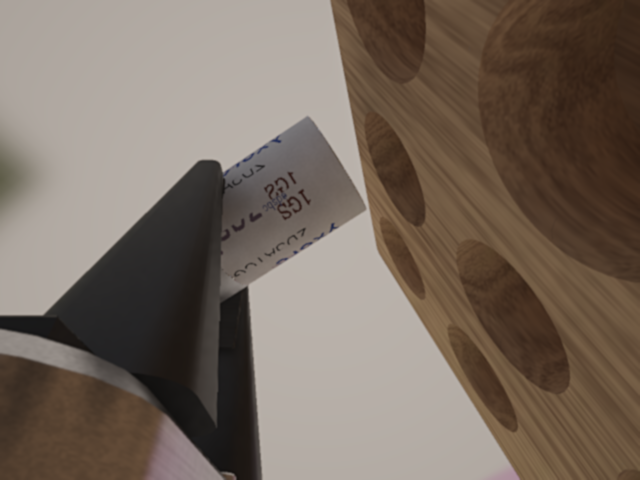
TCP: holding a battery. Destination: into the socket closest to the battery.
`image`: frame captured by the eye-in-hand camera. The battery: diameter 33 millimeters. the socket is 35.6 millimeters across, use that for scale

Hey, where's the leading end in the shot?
(338, 163)
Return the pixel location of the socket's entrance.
(392, 171)
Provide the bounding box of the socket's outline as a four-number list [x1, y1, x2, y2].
[364, 111, 425, 226]
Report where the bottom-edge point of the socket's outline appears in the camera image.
(417, 226)
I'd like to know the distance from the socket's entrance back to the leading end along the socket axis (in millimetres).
12.2
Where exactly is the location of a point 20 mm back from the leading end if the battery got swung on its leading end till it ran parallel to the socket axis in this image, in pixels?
(278, 191)
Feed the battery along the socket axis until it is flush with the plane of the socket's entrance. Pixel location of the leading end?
(374, 146)
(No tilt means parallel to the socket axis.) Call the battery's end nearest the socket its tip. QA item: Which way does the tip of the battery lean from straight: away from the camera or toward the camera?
The tip leans 7.5° toward the camera.
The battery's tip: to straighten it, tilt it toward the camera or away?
Away, by 7.5°.
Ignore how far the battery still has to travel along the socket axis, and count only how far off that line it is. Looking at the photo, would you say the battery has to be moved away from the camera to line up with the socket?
No
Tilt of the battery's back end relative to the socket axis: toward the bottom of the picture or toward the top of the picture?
down
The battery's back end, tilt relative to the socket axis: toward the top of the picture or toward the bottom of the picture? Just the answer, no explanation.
down
